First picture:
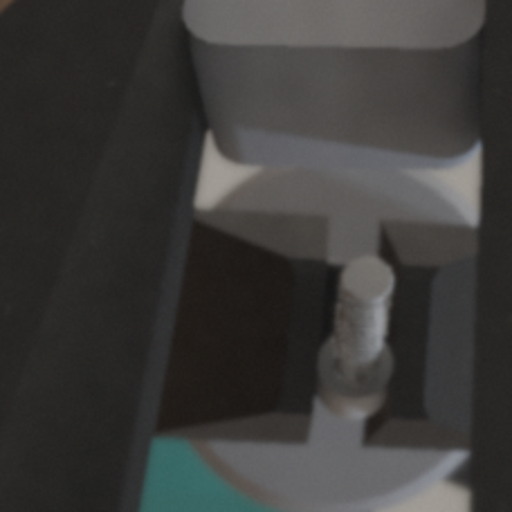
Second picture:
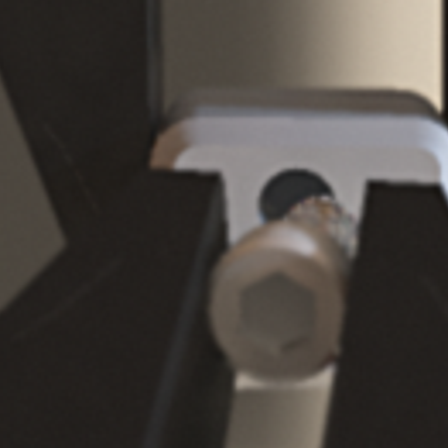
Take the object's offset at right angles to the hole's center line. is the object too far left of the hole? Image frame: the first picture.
no
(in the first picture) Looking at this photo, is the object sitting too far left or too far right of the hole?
It's sitting too far right.
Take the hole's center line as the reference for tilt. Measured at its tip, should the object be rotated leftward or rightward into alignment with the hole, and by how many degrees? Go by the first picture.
Leftward, 7.6°
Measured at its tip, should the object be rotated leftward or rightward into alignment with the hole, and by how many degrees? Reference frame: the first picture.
Leftward, 7.6°
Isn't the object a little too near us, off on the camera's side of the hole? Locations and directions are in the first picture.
Yes
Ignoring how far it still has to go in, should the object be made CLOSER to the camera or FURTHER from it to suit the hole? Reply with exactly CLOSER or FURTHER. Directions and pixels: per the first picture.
FURTHER
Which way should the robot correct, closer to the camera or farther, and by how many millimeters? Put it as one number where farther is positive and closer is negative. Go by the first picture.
+3 mm
